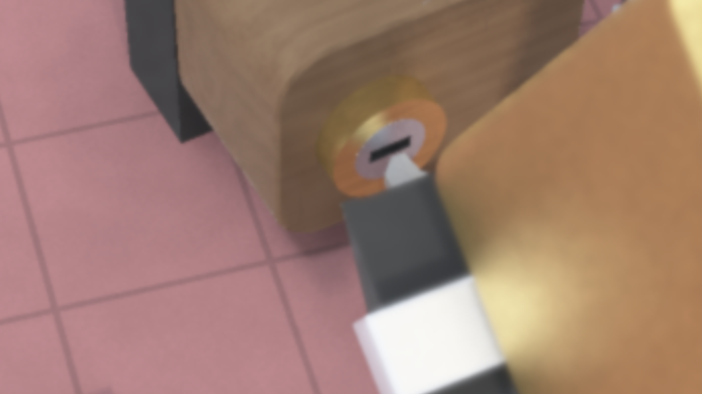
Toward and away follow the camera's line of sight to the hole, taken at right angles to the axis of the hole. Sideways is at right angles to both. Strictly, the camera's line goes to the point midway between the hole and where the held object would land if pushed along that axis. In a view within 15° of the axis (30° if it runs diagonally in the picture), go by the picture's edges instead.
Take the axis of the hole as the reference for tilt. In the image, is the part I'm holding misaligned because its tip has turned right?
Yes
